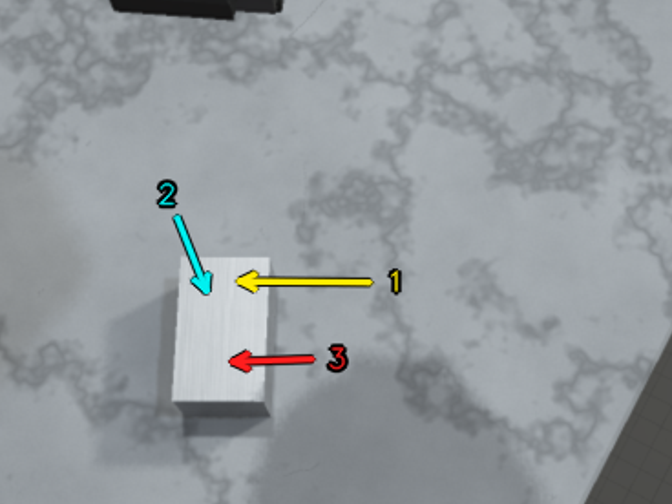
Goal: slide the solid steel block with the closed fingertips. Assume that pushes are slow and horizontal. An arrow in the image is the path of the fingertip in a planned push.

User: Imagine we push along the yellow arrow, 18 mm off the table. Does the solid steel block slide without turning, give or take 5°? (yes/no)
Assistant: no
